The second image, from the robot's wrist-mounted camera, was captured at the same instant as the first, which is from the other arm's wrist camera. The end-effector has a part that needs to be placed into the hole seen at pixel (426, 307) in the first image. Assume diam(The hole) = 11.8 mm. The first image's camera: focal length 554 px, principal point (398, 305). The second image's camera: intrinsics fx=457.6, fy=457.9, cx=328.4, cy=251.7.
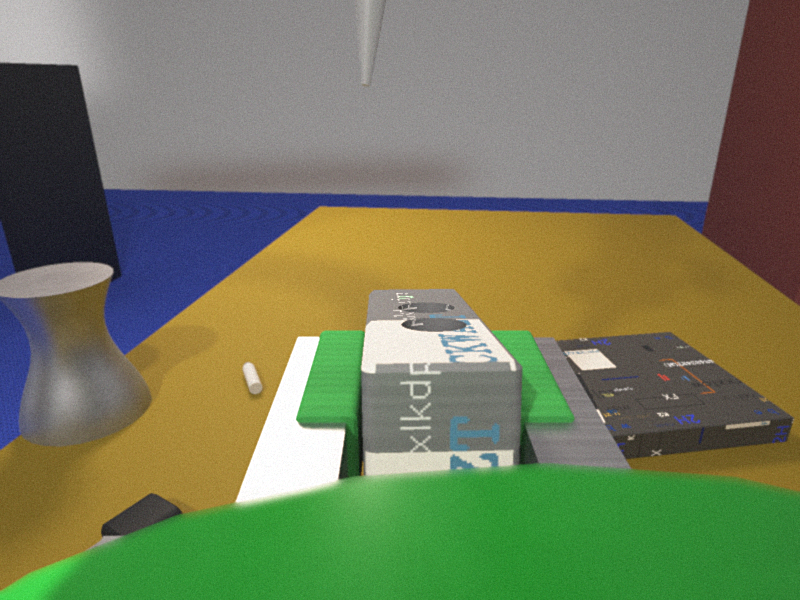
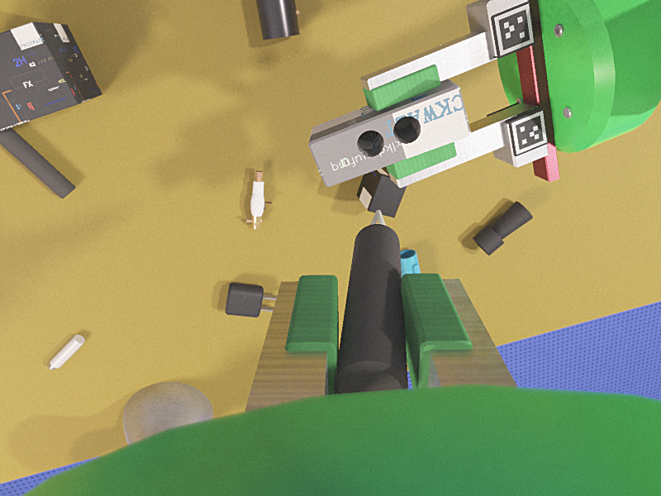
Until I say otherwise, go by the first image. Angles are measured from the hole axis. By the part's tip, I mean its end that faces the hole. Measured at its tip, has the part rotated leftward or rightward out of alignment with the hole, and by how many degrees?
Leftward, 4°
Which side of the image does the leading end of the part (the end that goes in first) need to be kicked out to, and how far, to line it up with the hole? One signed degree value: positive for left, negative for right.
-4°
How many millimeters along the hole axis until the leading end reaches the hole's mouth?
44.6 mm
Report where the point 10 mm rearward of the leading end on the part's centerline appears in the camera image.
(368, 33)
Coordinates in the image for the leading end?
(365, 85)
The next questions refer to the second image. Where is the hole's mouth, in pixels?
(370, 143)
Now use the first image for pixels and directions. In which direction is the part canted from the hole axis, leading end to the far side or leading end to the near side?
Near side
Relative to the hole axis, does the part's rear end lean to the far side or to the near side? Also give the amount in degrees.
4° to the far side
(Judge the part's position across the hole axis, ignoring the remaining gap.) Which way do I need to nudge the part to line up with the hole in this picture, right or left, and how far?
Right, 12.0 mm
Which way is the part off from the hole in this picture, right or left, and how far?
Left, 12.0 mm
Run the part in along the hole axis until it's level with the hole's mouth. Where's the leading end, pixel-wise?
(369, 304)
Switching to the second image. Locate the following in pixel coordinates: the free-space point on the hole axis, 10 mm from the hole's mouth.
(371, 150)
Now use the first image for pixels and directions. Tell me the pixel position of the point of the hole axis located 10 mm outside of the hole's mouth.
(426, 259)
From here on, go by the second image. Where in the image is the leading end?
(378, 212)
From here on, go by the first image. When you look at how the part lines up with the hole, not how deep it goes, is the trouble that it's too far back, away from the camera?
Yes
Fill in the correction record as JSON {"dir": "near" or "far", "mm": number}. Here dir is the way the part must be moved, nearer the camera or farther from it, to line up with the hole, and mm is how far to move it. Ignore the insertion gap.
{"dir": "near", "mm": 3.4}
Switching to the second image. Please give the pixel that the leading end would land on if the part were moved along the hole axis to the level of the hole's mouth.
(371, 171)
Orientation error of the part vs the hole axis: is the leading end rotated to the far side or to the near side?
Far side
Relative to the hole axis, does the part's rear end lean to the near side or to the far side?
Near side
